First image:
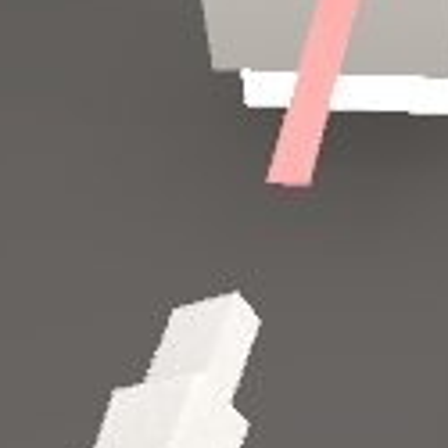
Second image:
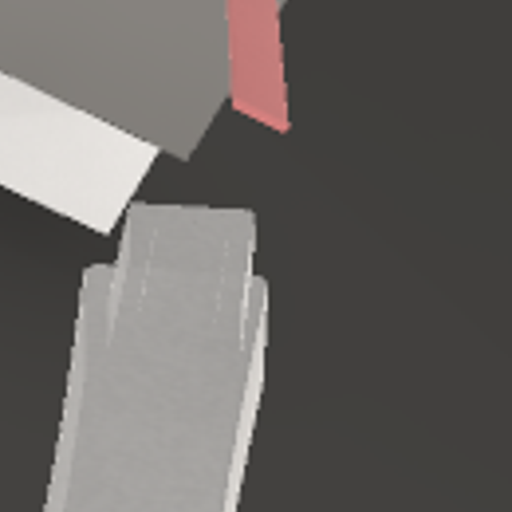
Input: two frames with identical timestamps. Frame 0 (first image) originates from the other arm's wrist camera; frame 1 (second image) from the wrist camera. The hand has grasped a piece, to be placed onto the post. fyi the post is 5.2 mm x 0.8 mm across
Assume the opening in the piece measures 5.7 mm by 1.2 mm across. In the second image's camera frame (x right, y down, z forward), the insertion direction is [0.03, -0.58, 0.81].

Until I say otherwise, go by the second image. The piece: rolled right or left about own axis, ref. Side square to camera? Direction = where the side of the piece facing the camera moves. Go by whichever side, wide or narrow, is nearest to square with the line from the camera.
Left
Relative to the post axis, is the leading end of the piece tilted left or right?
Right
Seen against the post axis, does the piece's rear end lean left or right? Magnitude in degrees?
Left, 5°
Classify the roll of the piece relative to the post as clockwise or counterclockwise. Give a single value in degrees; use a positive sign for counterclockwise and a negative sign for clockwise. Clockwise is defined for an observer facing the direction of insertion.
+28
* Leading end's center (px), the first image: (218, 312)
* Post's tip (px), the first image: (288, 181)
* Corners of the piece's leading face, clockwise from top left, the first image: (173, 306), (238, 290), (262, 318), (198, 334)
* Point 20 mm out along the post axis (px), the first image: (255, 301)
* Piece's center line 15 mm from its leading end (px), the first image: (177, 417)
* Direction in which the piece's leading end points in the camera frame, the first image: [0.19, -0.62, 0.76]
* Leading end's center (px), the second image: (191, 234)
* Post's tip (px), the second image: (260, 115)
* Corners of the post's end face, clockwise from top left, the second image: (235, 98), (289, 125), (284, 133), (230, 106)
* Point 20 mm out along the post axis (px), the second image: (269, 234)
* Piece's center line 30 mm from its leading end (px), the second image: (150, 463)
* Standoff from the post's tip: 0.0191 m
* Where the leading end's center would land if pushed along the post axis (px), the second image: (190, 120)
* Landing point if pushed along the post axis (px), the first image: (251, 198)
